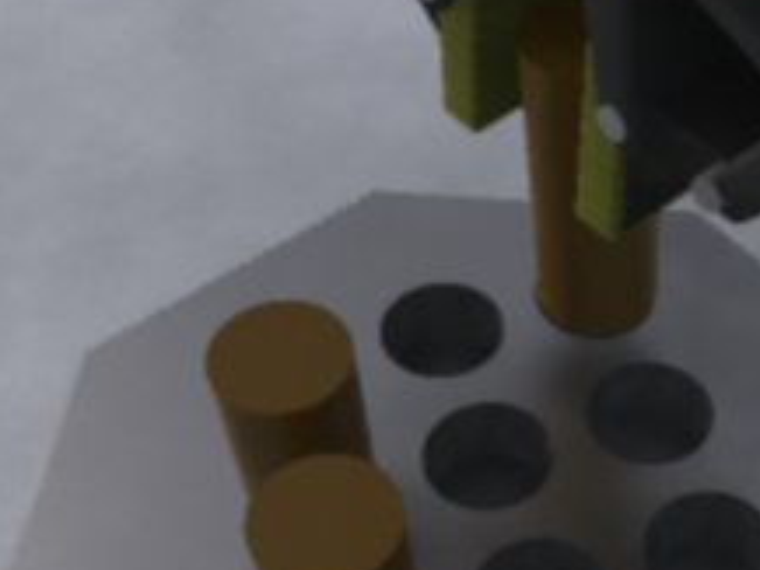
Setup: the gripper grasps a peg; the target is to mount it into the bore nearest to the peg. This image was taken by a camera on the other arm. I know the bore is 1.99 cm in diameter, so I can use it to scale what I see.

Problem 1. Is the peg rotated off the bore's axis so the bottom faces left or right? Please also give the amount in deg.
Right, 3 degrees
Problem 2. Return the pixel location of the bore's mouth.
(595, 292)
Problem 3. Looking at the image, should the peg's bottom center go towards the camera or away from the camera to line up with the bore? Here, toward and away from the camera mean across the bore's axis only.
Away
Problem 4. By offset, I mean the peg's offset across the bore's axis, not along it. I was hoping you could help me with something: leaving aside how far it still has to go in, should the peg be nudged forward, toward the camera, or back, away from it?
back
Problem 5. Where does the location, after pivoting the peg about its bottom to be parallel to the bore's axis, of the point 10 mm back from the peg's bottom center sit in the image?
(599, 242)
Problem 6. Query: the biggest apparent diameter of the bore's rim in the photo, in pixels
122 px
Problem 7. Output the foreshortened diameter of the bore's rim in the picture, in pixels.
91 px
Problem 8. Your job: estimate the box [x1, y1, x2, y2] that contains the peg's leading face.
[538, 244, 658, 333]
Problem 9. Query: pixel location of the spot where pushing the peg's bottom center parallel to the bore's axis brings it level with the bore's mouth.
(596, 332)
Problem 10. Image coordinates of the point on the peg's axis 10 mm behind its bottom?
(596, 241)
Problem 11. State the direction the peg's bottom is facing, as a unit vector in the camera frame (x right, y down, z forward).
[0.01, 0.59, 0.81]
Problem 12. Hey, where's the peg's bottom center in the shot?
(598, 287)
